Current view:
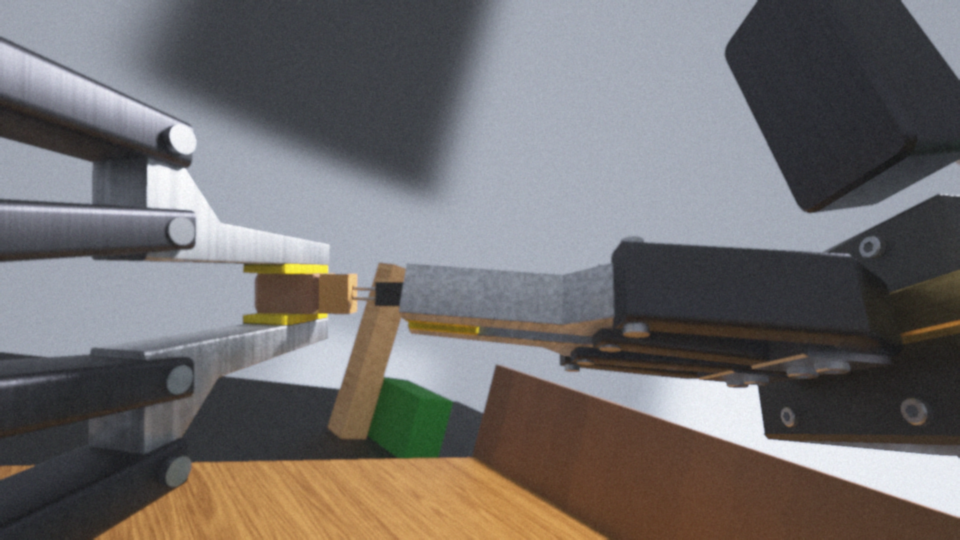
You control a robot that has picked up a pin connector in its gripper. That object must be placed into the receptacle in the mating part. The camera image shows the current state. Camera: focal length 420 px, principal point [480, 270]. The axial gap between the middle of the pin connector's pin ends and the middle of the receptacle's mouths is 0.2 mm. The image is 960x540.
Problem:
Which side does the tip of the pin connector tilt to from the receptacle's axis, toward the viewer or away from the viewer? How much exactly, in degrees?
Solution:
9° away
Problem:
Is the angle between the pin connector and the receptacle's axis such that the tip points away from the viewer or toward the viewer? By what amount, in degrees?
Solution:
9° away
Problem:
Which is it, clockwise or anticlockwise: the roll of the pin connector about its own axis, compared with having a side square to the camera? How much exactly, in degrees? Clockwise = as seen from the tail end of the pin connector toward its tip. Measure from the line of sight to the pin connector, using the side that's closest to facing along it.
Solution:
Unclear from this view: probably between 12° clockwise and 22° anticlockwise. A closer look or another angle would help.
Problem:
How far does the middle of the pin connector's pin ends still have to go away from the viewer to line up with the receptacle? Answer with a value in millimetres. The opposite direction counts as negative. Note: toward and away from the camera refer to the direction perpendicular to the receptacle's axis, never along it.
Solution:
0
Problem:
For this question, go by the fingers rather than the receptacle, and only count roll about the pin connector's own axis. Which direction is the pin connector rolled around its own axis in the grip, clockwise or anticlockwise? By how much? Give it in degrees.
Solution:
Can't tell exactly from this view: somewhere between 9° clockwise and 25° anticlockwise. A closer look or another angle would help.
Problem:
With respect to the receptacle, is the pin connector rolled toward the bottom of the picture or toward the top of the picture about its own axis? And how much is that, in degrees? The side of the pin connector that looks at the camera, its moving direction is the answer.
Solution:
Hard to tell from this view: somewhere between 19° up and 15° down. A closer look or another angle would help.
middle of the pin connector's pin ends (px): [353, 293]
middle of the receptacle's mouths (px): [352, 293]
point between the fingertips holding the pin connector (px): [409, 301]
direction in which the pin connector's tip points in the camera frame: [-0.99, 0.00, 0.15]
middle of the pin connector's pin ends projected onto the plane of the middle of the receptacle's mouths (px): [352, 293]
